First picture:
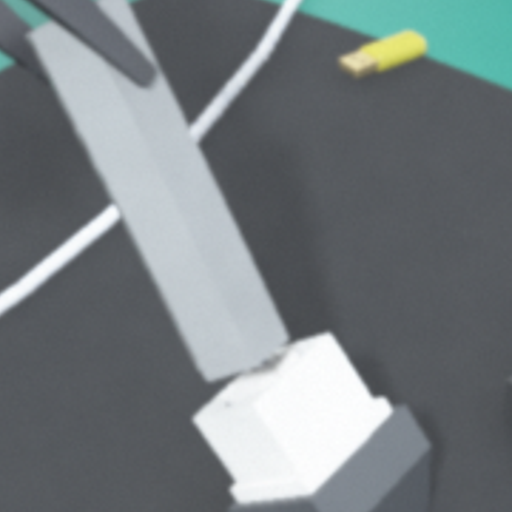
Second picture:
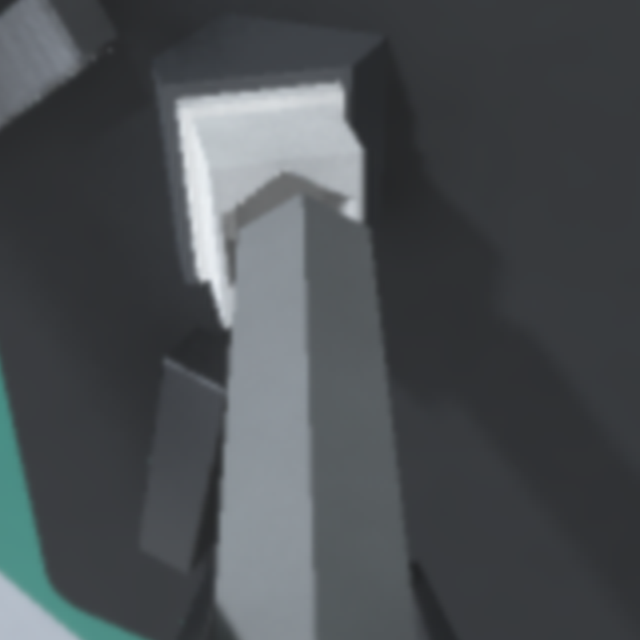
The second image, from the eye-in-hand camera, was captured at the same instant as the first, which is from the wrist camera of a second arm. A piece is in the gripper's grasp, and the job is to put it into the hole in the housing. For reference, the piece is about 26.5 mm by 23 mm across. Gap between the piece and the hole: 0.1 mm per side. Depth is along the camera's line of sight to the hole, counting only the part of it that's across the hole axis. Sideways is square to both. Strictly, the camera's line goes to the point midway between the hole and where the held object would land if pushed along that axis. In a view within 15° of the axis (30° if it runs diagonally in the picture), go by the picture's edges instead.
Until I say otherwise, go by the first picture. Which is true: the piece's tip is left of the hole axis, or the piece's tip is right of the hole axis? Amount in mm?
left, 0.6 mm

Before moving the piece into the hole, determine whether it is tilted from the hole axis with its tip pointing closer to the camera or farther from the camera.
farther

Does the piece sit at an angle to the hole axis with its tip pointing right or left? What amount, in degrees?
left, 8°

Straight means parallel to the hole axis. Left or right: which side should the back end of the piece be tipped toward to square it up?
Left

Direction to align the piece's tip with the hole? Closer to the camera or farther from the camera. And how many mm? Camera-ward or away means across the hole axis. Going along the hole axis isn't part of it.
closer, 1.0 mm
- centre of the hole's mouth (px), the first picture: [260, 376]
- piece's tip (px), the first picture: [242, 353]
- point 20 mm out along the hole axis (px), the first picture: [217, 312]
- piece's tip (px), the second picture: [304, 263]
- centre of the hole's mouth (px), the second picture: [289, 244]
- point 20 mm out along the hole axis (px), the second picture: [313, 300]
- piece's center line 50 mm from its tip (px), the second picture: [309, 447]
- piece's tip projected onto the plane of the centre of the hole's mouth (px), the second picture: [296, 243]
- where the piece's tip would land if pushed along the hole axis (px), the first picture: [258, 376]

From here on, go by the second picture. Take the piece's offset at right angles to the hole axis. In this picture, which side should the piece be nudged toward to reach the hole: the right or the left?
It should be nudged toward the left.

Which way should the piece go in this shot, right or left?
It should go left.
